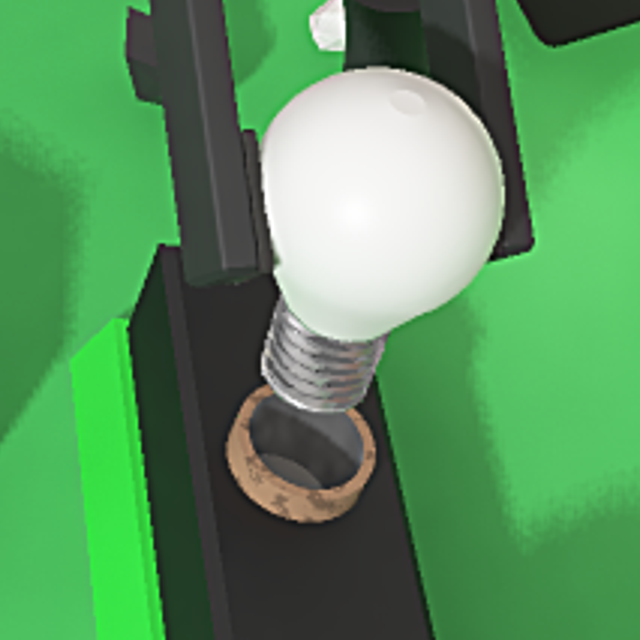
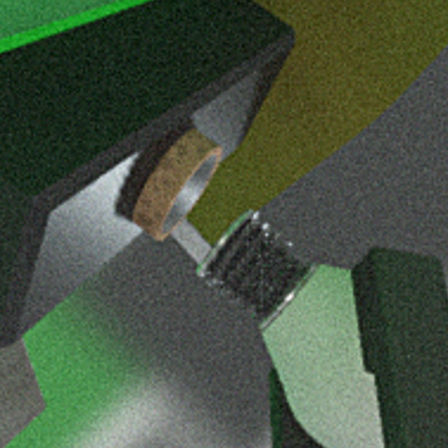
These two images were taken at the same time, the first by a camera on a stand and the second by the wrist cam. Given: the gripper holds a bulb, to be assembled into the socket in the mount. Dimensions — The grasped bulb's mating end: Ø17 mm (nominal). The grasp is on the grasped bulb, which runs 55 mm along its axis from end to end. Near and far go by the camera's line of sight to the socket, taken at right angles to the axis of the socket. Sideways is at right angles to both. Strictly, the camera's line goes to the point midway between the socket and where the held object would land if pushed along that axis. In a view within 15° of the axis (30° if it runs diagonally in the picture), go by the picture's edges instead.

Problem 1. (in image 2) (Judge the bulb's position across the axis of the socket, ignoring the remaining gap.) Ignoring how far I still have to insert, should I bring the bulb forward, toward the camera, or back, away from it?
I should bring it back.
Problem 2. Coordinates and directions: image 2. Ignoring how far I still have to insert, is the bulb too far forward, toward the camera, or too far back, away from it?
It's too far forward.
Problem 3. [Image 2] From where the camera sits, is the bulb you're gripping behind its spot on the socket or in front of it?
In front
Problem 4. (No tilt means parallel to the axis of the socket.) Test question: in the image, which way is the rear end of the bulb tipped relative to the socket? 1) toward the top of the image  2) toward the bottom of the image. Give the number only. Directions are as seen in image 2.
2
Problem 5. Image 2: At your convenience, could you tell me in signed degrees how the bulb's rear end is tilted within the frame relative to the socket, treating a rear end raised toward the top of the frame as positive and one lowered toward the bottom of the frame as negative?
-5°
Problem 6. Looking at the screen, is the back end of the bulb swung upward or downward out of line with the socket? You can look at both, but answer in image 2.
downward
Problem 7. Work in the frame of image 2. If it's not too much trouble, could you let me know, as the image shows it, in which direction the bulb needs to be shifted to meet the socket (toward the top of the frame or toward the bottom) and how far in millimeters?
Toward the top of the frame, 4 mm
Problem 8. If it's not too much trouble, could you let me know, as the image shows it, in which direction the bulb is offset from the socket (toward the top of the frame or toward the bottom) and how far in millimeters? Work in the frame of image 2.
Toward the bottom of the frame, 4 mm
